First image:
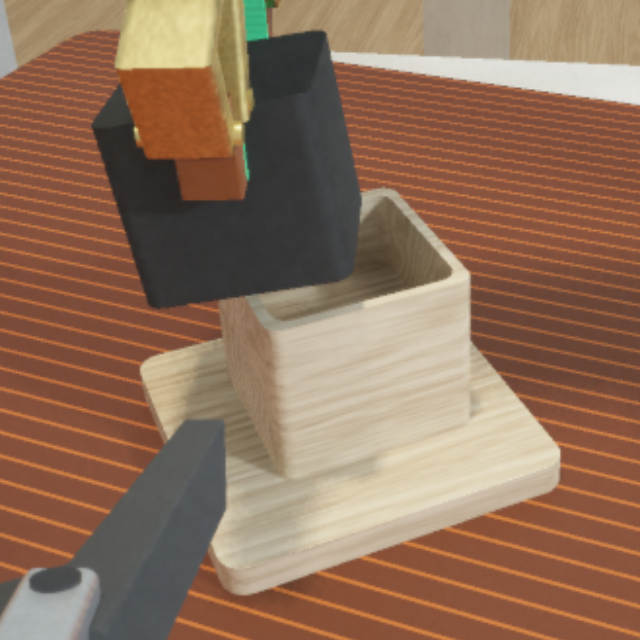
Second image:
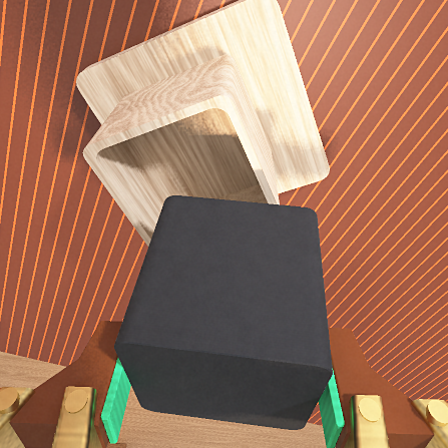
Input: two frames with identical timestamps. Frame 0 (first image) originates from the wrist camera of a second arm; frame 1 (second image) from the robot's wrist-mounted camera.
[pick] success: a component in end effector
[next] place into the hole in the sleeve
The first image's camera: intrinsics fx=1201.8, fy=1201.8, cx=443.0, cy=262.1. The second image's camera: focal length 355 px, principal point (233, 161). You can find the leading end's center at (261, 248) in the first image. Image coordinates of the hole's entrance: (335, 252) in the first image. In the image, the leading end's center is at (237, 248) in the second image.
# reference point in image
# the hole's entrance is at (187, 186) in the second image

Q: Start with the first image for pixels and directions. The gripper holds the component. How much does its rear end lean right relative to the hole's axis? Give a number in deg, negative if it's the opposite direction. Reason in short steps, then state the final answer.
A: Leading end at (261, 248)
10 mm back along its center line: (251, 211)
If it were straight, that would be at (257, 212)
The difference has a component of 5.9 px left
At about 4.26 px/mm, that's 5.9 / 4.26 = 1.4 mm
Its rear end leans asin(1.4 / 10) = 8° that way, so its leading end points right
Answer: -8
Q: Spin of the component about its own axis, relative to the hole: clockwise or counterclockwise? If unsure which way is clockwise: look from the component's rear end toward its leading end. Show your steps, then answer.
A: Across its leading end, its midline runs from (165, 263) to (358, 233)
Matched to the hole, that would run from (165, 280) to (352, 217)
So it's rolled about 24° clockwise
Answer: clockwise
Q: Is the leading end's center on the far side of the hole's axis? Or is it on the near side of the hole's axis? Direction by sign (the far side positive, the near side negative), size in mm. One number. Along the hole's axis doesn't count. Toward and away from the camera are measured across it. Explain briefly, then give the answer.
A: The first image: leading end at (261, 248), hole at (335, 252)
The second image: leading end at (237, 248), hole at (187, 186)
Let g be the gap along the axis, d the offset away from the first image's camera, and s the offset to the right in the first image
s ≈ -18.2 mm
In the first image it looks 2.3 mm out along the axis: 0.85 g + 0.52 d + 0.02 s = 2.3
In the second image it looks 21.5 mm across the axis (right is positive): -0.95 d - 0.33 s = 21.5
Solving: g = 13.1 mm, d = -16.3 mm
Answer: -16.3
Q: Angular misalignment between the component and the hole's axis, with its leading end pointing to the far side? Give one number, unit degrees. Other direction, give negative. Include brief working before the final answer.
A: If it were straight, the component would be seen about 59° from end-on
It's seen about 66° from end-on
Its rear end leans 66 - 59 = 7° to the far side, so its leading end points to the near side
Answer: -7
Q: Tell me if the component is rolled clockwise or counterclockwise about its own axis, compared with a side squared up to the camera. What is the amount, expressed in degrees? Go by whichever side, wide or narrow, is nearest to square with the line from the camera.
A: clockwise, 13 deg
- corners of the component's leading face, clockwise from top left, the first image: (182, 221), (363, 193), (353, 280), (144, 312)
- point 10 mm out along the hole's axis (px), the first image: (332, 219)
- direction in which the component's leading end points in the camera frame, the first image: [0.16, 0.88, 0.45]
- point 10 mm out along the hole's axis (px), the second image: (183, 204)
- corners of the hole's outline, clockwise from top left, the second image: (90, 153), (223, 103), (274, 216), (159, 250)
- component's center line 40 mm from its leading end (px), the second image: (223, 374)
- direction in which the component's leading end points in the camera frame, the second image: [0.10, -0.64, 0.76]
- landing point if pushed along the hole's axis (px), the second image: (237, 222)
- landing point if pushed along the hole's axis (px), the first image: (266, 293)
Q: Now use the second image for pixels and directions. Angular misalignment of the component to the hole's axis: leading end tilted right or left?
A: right
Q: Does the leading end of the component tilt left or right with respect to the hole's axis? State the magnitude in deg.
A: right, 4 deg
